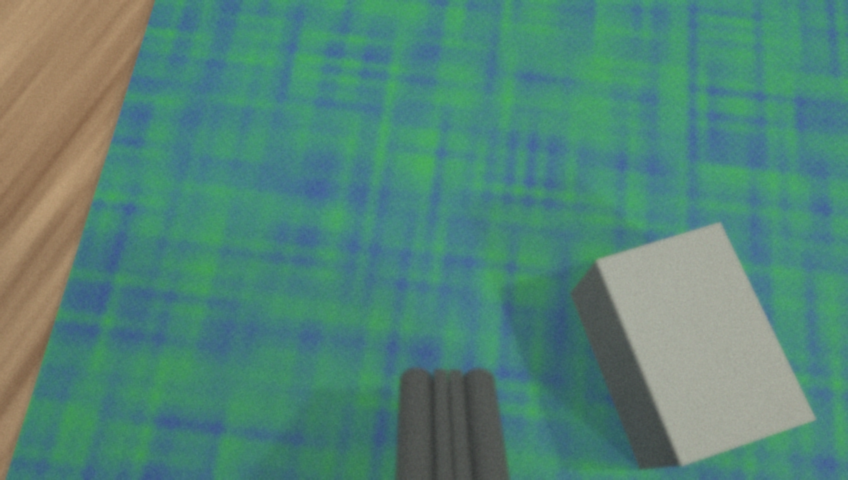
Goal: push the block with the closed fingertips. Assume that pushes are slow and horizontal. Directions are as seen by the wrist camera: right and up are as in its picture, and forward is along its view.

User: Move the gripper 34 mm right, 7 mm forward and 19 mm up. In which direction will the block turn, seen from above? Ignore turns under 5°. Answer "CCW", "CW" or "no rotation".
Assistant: CW

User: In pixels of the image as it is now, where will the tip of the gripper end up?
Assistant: (665, 287)

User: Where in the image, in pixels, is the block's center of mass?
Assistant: (679, 349)

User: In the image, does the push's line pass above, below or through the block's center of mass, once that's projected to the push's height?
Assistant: Above it

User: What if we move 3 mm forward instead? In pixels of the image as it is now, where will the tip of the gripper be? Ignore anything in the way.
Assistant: (444, 416)

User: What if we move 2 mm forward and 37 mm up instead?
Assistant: (445, 167)

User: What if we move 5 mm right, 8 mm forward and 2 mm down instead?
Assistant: (479, 423)
